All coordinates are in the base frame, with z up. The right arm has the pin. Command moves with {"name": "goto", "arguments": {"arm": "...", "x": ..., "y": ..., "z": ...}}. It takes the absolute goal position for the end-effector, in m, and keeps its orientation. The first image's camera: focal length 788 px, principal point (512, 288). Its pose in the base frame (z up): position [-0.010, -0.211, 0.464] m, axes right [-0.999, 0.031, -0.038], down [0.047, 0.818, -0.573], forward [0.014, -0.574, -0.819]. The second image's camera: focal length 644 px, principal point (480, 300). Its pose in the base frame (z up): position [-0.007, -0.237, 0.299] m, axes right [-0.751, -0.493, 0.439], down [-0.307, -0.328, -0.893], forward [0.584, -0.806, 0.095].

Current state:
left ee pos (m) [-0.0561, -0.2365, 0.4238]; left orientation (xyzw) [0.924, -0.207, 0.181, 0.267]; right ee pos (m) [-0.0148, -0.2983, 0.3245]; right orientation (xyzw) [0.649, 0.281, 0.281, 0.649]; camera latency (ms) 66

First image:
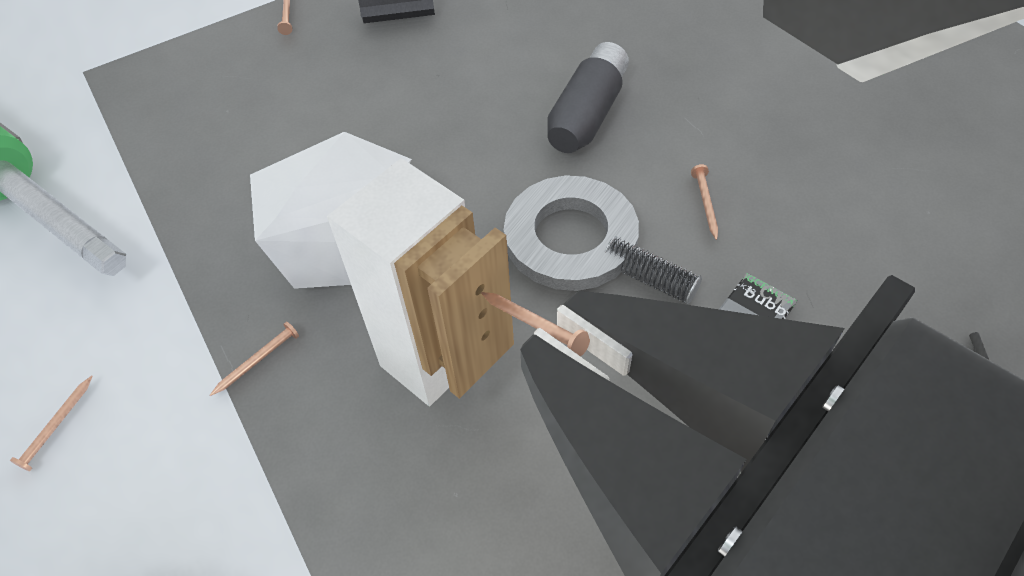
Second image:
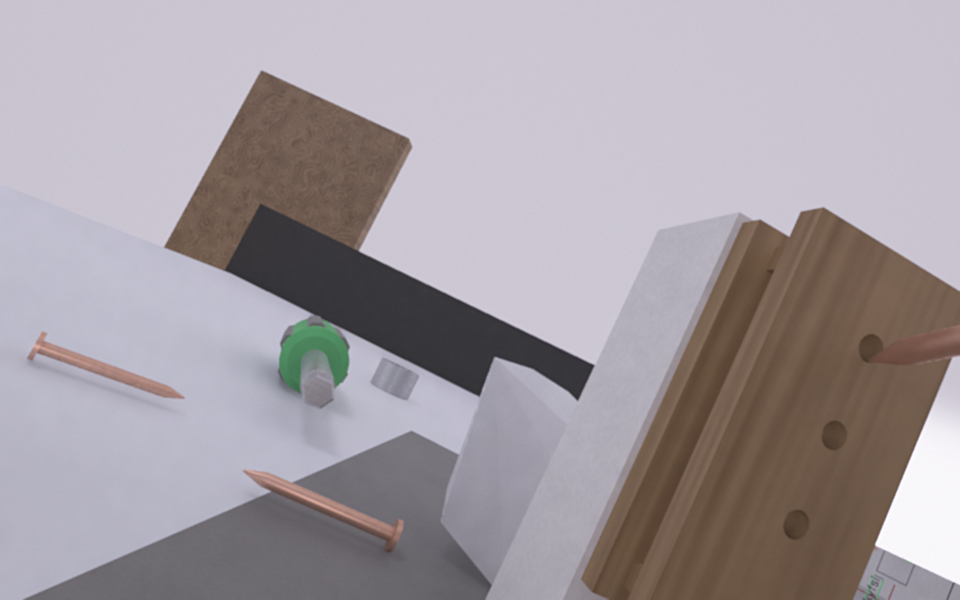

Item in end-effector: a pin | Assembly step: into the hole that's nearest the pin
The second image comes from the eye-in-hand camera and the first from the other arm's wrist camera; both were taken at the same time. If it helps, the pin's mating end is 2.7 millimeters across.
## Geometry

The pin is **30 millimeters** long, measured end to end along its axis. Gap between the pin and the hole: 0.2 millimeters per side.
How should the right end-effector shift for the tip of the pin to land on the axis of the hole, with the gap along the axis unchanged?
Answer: {"name": "goto", "arguments": {"arm": "right", "x": -0.0147, "y": -0.2982, "z": 0.3257}}
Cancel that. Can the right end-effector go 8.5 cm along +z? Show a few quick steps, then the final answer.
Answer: Now at [-0.0148, -0.2983, 0.3245]
Move by [0.0000, 0.0000, 0.0850]
x: -0.0148 + 0.0000 = -0.0148
y: -0.2983 + 0.0000 = -0.2983
z: 0.3245 + 0.0850 = 0.4095
So: {"name": "goto", "arguments": {"arm": "right", "x": -0.0148, "y": -0.2983, "z": 0.4095}}
